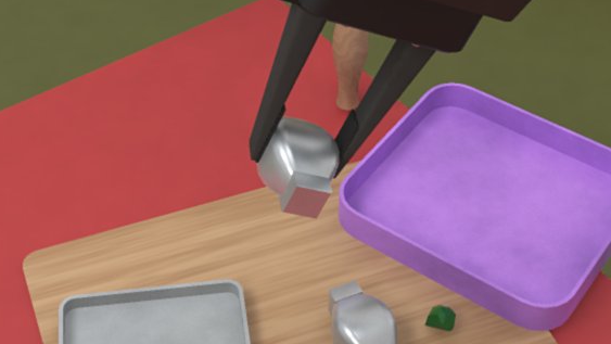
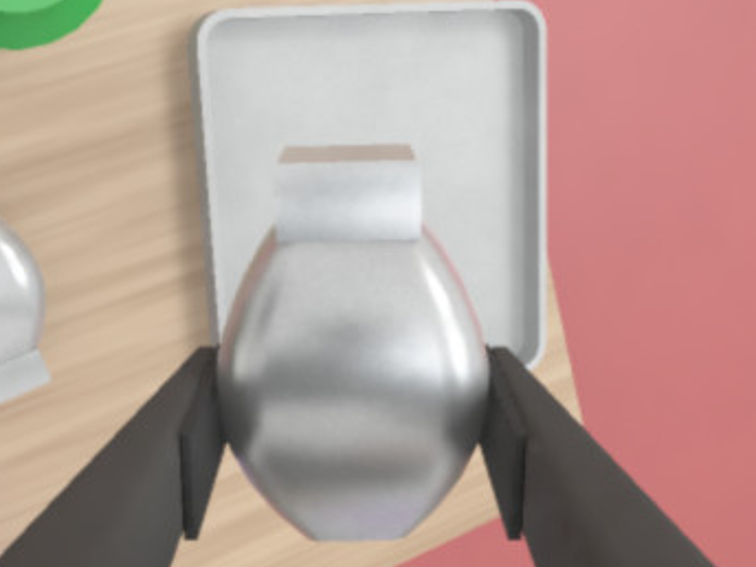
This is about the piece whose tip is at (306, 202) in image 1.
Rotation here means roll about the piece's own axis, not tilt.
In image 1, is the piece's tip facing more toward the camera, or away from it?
toward
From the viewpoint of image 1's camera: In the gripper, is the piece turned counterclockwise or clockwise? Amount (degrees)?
0.0°
